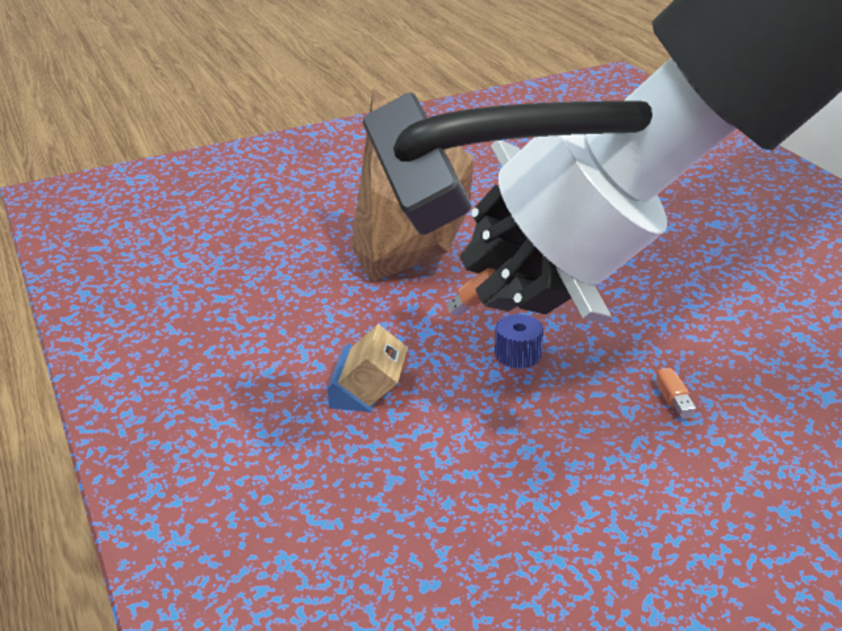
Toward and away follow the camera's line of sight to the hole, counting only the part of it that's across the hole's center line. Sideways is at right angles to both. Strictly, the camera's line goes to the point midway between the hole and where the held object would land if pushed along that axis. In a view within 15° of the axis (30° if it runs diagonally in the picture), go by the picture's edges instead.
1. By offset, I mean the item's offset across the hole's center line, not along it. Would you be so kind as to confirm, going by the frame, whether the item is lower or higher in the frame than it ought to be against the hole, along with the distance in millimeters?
Lower, 4 mm
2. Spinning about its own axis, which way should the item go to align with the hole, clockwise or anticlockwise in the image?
It should go clockwise.
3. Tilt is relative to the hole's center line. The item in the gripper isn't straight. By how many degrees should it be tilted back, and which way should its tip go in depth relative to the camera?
7°, tip toward the camera
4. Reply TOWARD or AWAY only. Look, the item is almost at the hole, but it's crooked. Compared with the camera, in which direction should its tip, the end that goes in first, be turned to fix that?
TOWARD
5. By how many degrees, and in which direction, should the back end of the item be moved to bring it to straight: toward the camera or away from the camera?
7°, away from the camera
